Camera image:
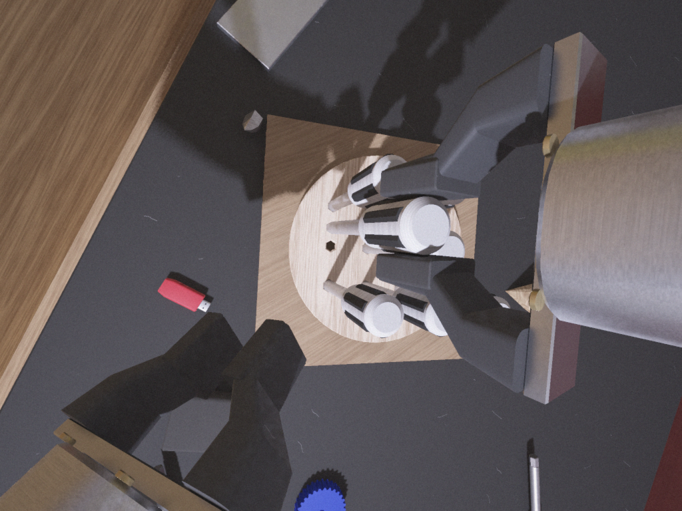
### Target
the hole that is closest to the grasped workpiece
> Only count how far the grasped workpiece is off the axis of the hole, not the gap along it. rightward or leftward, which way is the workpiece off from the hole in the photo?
leftward

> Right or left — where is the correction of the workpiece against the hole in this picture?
Right

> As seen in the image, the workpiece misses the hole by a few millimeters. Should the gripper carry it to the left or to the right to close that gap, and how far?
To the right, 7 mm

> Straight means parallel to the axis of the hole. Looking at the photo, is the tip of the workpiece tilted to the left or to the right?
To the left.

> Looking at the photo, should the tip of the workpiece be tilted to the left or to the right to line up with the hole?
To the right.

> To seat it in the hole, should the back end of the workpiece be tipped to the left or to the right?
left

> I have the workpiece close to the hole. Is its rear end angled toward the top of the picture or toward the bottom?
Bottom

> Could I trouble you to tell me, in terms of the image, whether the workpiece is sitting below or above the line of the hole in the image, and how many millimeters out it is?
Above, 13 mm

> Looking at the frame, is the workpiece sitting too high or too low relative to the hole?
Too high

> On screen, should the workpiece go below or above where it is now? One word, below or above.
below
